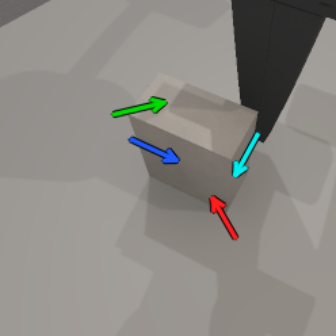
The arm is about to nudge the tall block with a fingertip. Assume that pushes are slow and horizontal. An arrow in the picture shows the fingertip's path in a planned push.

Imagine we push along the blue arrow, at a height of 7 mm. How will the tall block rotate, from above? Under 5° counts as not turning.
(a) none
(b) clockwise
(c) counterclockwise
a
